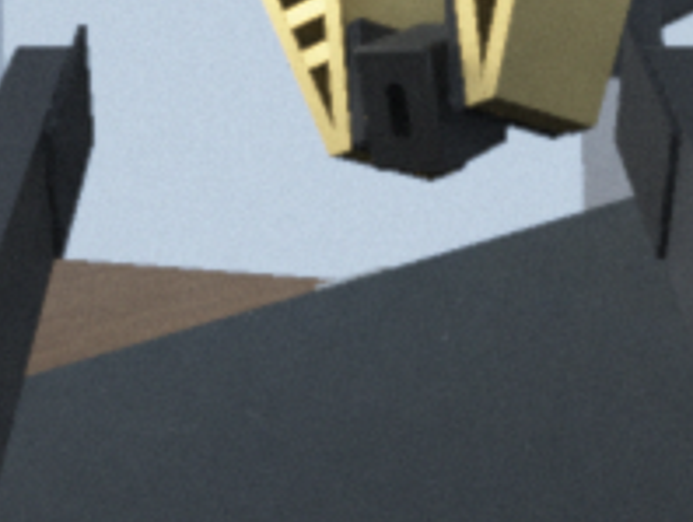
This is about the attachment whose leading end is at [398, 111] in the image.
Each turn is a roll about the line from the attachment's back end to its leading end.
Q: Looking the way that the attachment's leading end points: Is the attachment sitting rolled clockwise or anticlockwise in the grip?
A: anticlockwise

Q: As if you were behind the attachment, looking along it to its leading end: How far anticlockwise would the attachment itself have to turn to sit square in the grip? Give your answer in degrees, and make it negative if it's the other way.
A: -17
